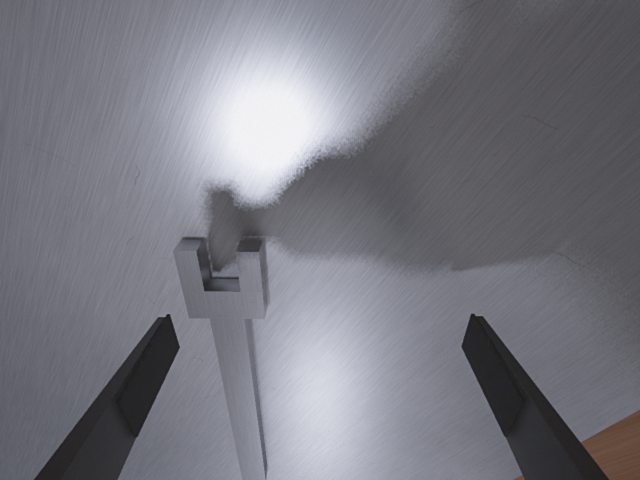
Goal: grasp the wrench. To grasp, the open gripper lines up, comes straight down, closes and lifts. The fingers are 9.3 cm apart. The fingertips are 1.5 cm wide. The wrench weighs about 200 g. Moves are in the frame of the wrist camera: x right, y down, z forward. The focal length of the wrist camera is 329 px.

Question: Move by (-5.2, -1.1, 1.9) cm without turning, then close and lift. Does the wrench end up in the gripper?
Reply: No

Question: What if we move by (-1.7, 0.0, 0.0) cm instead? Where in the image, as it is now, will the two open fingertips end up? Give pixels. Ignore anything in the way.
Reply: (123, 330) and (412, 330)
